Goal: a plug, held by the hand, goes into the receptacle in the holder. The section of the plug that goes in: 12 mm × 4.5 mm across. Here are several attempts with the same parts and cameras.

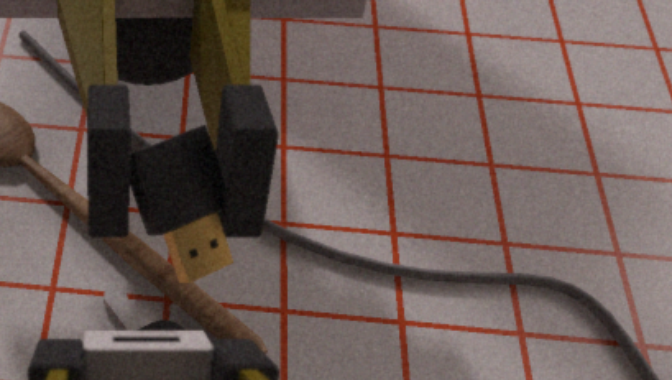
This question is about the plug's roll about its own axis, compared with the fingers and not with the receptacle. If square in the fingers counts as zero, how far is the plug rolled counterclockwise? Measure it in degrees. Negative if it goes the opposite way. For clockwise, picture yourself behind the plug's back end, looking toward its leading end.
+23
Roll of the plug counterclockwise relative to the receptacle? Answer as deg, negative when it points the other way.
+23
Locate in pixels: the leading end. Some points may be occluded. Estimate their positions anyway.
(206, 273)
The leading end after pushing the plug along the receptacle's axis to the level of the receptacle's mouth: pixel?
(205, 307)

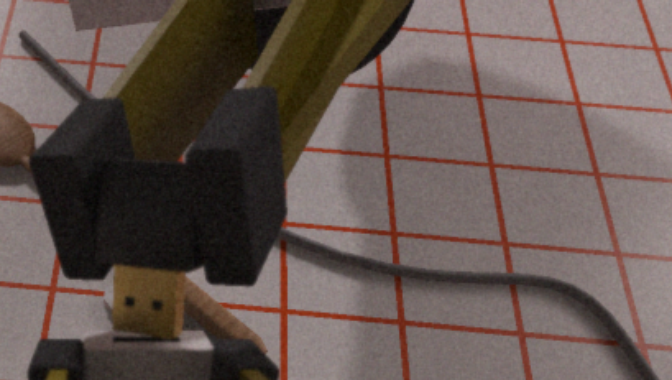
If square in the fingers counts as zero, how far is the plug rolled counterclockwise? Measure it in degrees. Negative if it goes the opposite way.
0
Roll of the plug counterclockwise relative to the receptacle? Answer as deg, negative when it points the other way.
-27
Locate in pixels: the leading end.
(146, 332)
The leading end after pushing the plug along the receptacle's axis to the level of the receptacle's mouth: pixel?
(146, 344)

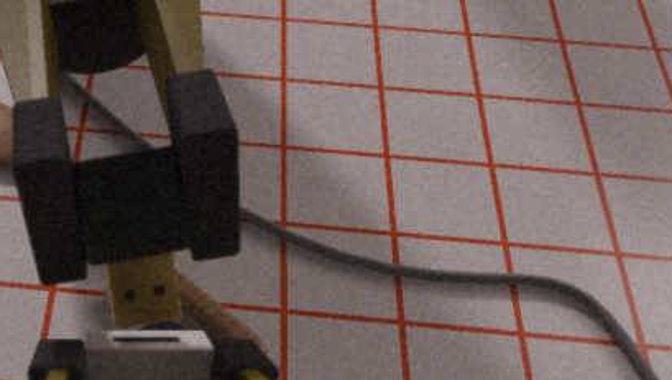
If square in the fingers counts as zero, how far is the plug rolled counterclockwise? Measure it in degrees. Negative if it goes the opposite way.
+4
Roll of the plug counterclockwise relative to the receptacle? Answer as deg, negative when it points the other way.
+4
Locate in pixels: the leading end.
(147, 321)
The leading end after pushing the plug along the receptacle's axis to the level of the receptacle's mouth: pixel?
(147, 341)

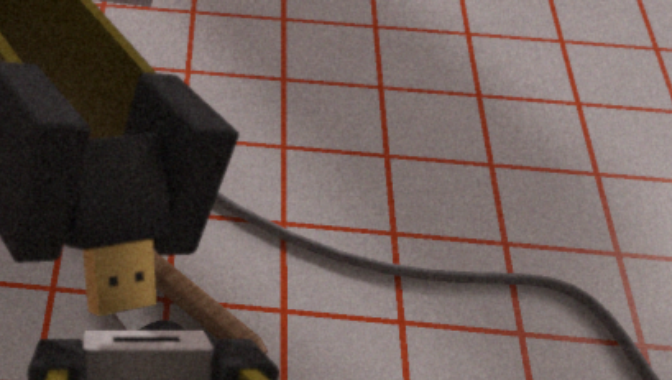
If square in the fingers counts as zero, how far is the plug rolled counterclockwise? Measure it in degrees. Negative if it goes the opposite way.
0
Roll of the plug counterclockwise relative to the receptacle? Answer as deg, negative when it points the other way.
+28
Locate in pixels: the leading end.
(122, 308)
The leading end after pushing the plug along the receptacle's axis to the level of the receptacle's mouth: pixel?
(122, 341)

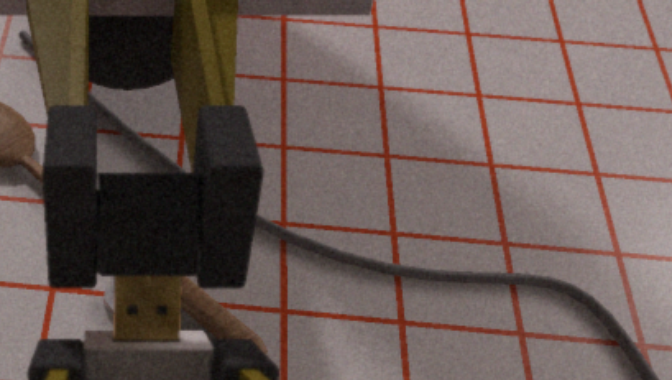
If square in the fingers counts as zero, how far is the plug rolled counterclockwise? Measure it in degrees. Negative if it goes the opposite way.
0
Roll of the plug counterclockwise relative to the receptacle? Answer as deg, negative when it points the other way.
0
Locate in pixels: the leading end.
(146, 338)
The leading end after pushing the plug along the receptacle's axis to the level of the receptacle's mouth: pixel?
(146, 339)

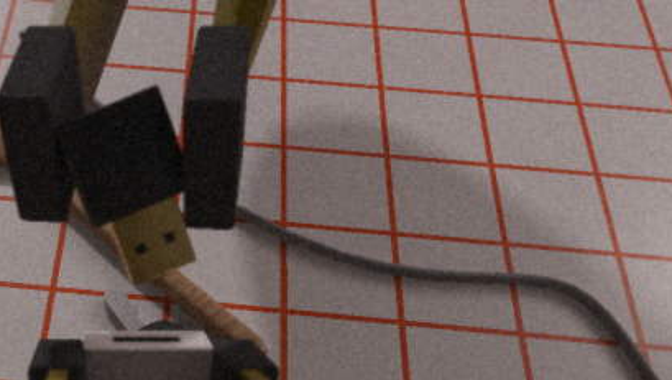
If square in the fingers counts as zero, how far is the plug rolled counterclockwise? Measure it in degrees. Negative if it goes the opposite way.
+19
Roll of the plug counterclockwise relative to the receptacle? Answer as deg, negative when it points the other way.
+6
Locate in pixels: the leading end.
(163, 271)
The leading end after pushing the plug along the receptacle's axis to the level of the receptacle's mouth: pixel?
(161, 342)

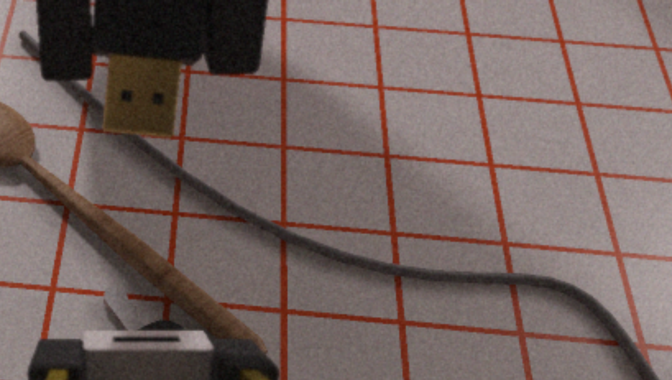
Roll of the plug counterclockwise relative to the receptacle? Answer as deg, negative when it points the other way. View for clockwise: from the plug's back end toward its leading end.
+2
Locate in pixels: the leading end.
(137, 134)
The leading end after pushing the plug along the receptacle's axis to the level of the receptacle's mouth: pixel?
(134, 338)

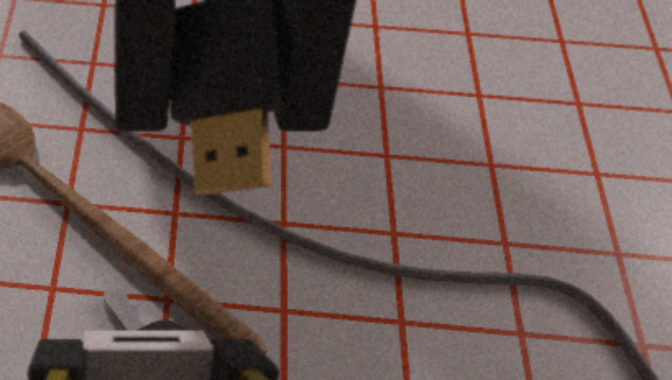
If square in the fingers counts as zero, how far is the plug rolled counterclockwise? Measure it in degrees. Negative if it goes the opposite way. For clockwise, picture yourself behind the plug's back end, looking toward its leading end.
-28
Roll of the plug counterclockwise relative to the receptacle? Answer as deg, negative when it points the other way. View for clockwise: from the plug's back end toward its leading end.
-28
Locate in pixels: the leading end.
(232, 190)
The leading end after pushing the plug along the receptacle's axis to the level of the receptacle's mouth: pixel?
(224, 346)
